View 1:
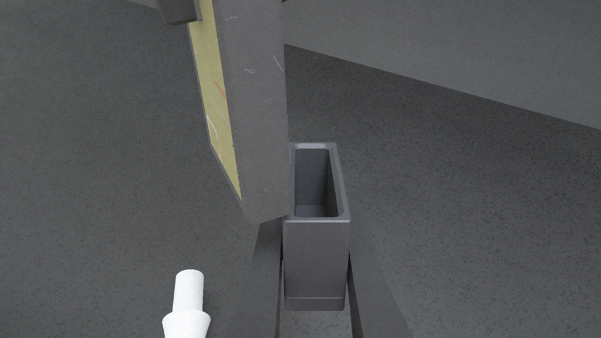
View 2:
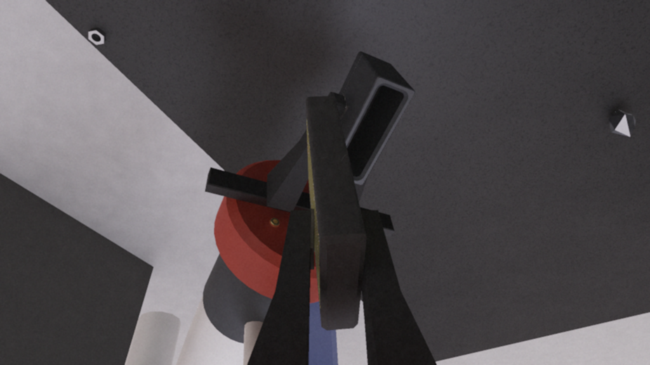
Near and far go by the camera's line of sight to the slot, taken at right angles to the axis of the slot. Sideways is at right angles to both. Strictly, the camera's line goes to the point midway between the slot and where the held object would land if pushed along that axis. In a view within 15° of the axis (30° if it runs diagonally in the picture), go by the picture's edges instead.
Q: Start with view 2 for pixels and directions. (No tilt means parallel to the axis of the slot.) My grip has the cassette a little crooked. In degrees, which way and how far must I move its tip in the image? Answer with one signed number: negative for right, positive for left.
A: 6°
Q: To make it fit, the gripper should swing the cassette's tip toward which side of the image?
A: Left
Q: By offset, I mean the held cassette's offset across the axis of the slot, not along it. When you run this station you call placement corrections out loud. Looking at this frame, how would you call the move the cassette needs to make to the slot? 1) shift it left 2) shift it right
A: 2
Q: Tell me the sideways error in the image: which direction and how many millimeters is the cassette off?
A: Left, 19 mm
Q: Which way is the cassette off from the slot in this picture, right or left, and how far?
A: Left, 19 mm
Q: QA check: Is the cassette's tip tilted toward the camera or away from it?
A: The tip is tilted 4° toward the camera.
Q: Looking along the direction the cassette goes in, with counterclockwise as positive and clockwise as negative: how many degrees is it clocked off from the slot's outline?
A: 25°
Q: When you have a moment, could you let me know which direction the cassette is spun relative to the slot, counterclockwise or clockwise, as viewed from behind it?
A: Counterclockwise
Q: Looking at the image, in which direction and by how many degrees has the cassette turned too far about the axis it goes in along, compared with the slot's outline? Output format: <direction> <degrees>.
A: counterclockwise 25
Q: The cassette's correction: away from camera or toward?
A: Away from the camera.
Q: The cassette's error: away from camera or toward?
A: Toward the camera.
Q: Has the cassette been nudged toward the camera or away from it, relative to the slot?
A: Toward it
